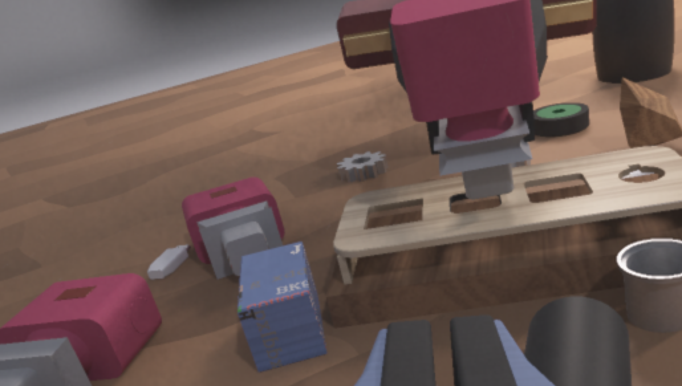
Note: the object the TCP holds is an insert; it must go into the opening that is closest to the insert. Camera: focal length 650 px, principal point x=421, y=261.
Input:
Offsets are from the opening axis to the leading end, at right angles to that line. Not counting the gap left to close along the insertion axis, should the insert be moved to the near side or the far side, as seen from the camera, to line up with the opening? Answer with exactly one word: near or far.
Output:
far
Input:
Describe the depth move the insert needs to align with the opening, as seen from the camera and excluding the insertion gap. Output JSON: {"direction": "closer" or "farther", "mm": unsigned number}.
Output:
{"direction": "farther", "mm": 5}
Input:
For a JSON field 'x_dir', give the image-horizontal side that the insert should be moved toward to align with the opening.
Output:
left
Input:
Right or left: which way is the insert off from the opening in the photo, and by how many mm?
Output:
Right, 7 mm
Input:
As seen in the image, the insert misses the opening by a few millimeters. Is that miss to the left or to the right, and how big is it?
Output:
To the right, 7 mm
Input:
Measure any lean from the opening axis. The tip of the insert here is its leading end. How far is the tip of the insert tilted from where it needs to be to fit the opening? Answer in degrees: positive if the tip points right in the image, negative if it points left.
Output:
+1.6°
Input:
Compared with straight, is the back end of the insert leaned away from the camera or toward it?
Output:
Toward the camera
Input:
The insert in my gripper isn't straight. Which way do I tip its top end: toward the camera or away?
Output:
Away from the camera.
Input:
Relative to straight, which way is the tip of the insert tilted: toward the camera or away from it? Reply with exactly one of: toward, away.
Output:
away
